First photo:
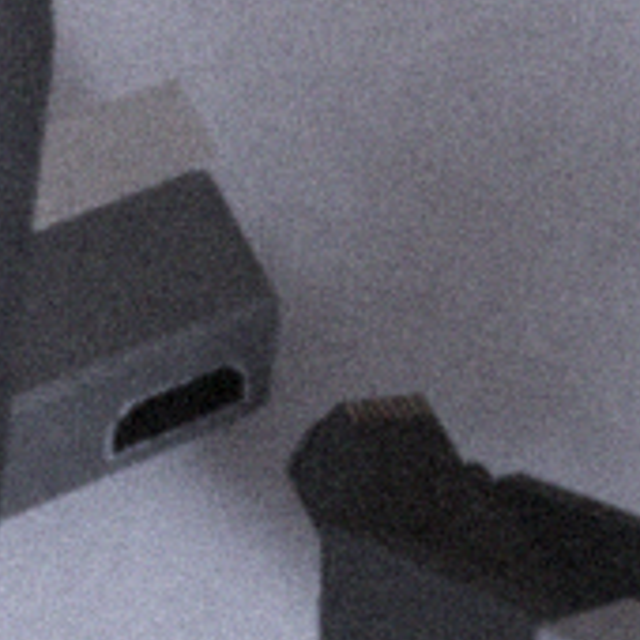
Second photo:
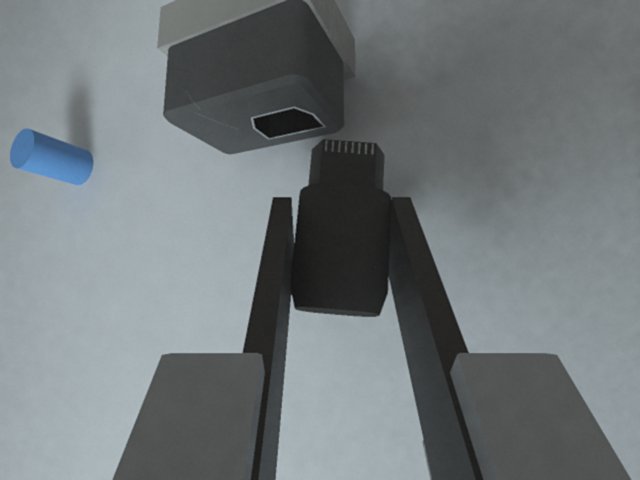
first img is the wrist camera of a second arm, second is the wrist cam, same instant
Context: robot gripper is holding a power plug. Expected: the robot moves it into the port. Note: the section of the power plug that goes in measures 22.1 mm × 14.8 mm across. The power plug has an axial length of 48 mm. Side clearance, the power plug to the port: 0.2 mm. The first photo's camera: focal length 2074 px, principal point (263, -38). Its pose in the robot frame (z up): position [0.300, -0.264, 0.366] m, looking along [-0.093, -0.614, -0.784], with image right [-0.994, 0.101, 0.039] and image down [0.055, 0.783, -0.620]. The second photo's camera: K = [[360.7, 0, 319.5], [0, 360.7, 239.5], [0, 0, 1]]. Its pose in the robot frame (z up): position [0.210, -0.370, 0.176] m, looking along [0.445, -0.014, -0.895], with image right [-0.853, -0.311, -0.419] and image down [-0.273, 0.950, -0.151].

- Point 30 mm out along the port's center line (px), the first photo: (264, 579)
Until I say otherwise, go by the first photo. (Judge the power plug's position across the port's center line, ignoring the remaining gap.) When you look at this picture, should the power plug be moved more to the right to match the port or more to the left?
left
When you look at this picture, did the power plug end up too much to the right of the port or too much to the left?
right
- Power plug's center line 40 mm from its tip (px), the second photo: (338, 282)
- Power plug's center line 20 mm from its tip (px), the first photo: (422, 537)
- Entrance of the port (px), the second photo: (284, 123)
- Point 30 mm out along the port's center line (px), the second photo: (283, 208)
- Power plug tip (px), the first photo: (361, 429)
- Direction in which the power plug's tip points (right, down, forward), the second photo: [0.08, -0.96, 0.27]
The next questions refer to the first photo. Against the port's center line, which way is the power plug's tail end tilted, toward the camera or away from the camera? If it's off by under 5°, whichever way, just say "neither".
Toward
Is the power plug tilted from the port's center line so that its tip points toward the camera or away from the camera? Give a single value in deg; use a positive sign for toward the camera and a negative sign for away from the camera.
-8
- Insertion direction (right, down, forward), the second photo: [0.00, -0.99, 0.17]
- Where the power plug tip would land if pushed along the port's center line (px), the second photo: (347, 106)
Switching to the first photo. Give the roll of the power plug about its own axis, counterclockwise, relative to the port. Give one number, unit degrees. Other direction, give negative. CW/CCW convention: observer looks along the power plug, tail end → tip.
-25
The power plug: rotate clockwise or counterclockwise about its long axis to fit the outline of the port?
Counterclockwise
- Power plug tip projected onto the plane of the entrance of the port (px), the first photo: (315, 345)
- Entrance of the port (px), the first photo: (178, 406)
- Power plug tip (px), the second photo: (347, 153)
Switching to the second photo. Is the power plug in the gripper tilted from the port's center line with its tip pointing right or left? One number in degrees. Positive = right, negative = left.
5
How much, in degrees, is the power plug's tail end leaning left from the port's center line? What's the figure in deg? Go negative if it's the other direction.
5
